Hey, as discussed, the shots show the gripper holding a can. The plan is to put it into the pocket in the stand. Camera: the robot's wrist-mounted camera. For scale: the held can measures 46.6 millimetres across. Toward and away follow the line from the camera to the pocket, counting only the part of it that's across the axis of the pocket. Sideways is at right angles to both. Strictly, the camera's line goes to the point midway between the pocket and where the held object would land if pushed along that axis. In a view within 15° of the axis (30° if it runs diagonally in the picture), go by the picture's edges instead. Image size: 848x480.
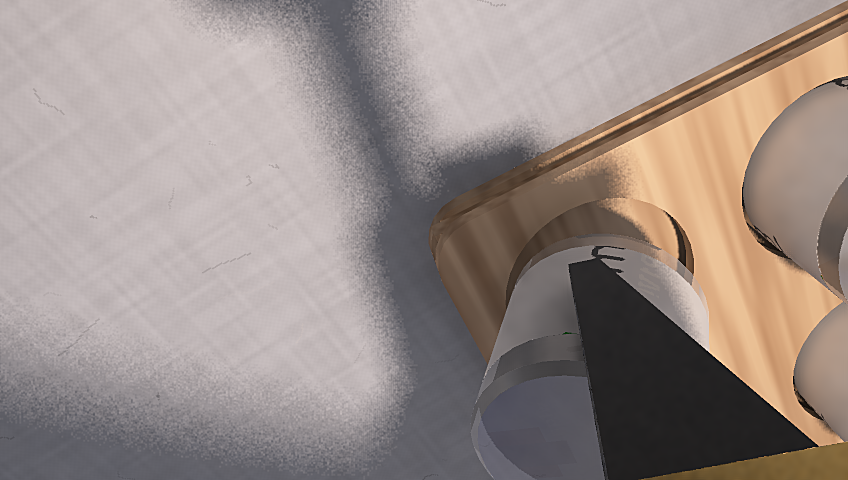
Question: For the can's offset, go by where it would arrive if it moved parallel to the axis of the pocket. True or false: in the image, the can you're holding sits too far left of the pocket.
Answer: True

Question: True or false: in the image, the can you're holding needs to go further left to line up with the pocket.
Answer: False

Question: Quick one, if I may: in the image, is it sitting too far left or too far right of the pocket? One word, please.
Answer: left

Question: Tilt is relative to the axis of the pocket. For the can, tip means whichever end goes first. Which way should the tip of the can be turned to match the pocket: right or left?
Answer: Left

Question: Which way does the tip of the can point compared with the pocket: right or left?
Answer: Right

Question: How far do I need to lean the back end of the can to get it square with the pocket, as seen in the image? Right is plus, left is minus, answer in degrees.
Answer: 25°

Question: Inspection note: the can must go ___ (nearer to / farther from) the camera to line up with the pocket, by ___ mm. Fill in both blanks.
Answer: Farther from, 1.9 mm

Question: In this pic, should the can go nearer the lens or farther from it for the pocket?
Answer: Farther

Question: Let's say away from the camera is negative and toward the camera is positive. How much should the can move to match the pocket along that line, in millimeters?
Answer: -1.9 mm
